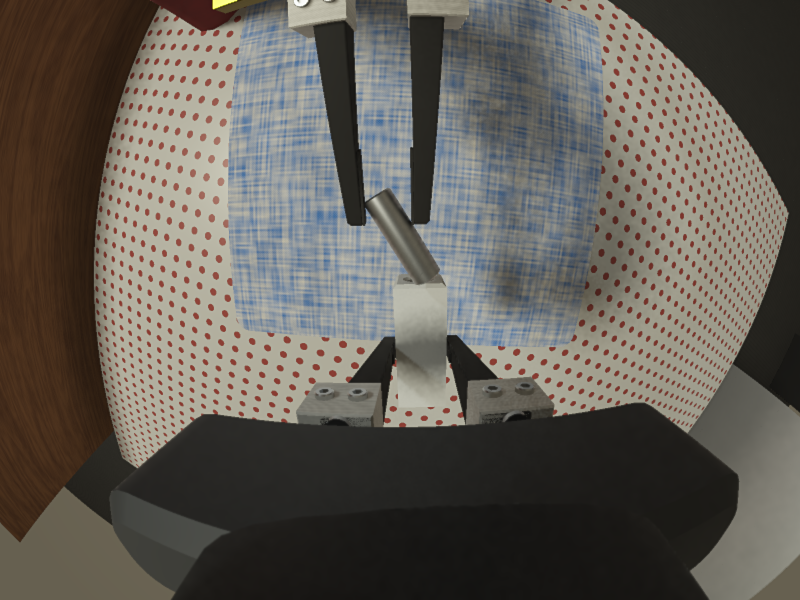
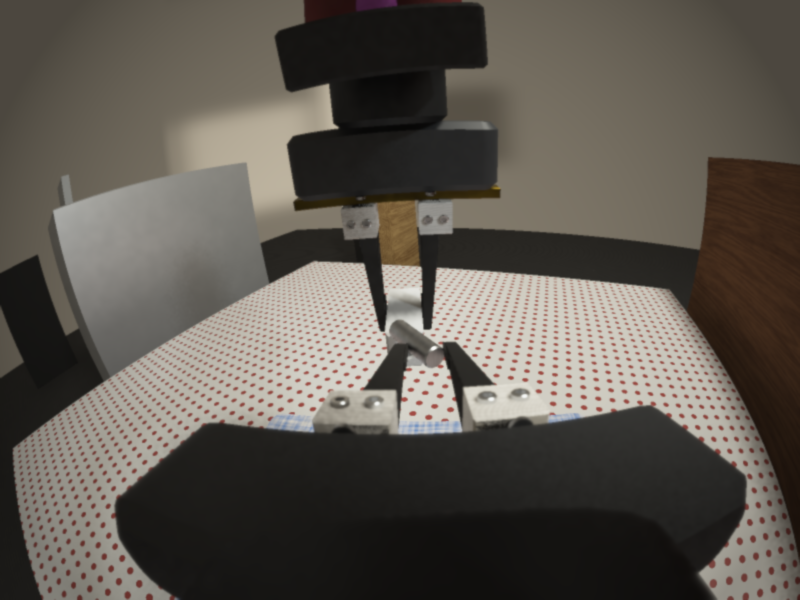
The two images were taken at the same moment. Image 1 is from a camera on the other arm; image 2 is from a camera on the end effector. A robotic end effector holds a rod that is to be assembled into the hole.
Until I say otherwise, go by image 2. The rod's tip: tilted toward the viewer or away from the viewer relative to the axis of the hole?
away
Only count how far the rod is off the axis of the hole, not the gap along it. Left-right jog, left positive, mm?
-4.4 mm
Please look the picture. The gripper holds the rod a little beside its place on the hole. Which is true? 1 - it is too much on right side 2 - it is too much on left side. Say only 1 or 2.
2
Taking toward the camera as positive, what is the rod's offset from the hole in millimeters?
17.0 mm
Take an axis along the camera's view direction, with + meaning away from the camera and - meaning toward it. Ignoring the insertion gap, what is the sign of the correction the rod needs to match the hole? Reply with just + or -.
+
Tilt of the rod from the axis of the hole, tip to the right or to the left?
left
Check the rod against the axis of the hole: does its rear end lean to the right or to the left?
right
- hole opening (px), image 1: [418, 278]
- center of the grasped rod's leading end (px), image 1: [427, 277]
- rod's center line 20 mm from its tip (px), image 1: [399, 231]
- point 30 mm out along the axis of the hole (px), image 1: [416, 207]
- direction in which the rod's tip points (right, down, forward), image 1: [0.53, 0.80, 0.29]
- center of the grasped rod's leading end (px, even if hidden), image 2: [397, 328]
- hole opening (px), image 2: [405, 350]
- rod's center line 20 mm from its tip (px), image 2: [417, 344]
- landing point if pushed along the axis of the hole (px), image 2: [397, 324]
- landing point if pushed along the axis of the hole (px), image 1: [428, 287]
